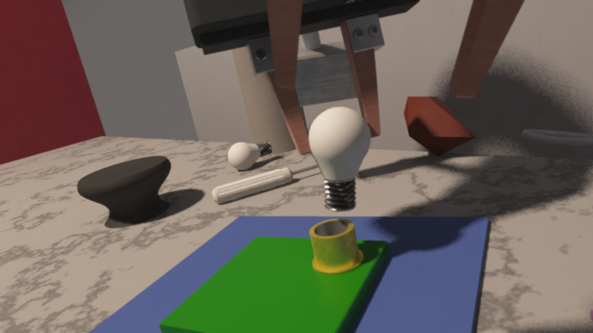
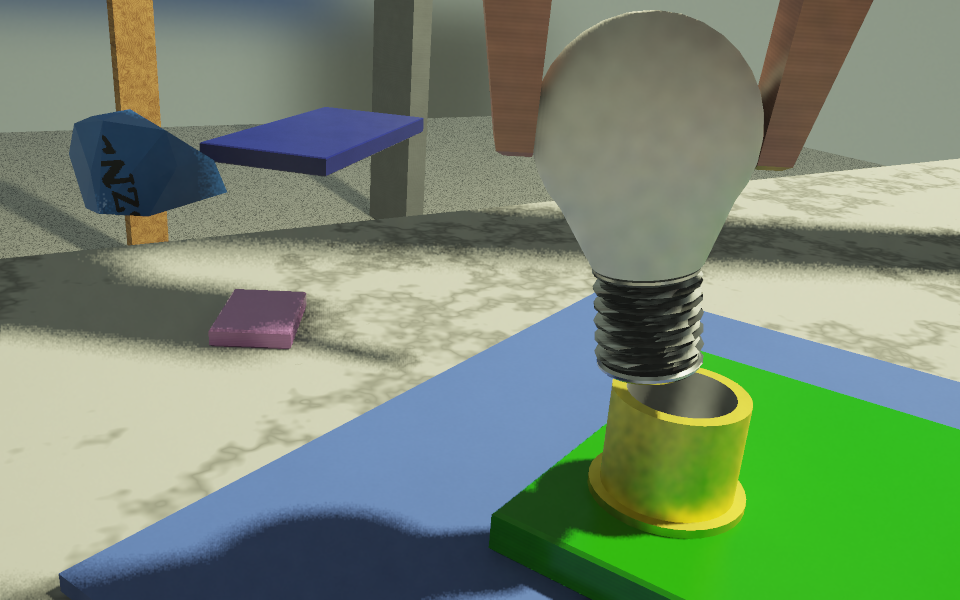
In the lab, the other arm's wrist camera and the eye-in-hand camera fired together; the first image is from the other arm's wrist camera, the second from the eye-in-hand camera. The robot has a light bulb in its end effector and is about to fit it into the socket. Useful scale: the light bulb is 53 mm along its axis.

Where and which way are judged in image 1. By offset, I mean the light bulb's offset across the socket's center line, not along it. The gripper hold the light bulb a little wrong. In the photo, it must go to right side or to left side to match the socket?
Left side
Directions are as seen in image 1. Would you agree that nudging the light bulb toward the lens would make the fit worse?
No
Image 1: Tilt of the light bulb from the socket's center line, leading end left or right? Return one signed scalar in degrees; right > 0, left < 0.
-8.8
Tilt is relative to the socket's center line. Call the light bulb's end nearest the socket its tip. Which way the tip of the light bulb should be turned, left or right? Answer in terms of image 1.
It should be turned to the right.
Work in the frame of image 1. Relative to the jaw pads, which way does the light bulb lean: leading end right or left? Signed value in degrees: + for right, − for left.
-8.9
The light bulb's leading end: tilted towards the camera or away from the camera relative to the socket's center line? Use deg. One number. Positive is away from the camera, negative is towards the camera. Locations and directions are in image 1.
-1.6
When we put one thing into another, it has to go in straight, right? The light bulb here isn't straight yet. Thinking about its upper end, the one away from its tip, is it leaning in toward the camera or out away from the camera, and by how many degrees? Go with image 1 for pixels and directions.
Out away from the camera, 1.6 degrees.
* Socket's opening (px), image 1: (331, 228)
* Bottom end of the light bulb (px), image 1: (340, 206)
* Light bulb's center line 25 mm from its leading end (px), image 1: (339, 161)
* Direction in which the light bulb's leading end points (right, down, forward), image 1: [0.05, 0.97, 0.23]
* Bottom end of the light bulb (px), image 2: (648, 362)
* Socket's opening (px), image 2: (681, 391)
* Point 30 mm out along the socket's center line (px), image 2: (710, 220)
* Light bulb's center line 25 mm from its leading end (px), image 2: (645, 210)
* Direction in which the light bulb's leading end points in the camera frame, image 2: [0.09, 0.93, 0.36]
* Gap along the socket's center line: 7.8 mm
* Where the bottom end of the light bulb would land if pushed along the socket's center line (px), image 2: (642, 406)
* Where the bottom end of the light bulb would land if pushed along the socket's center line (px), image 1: (343, 220)
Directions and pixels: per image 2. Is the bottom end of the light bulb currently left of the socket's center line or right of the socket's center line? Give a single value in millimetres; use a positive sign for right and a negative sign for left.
-5.9
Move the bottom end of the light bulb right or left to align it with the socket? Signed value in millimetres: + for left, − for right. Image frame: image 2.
-5.9
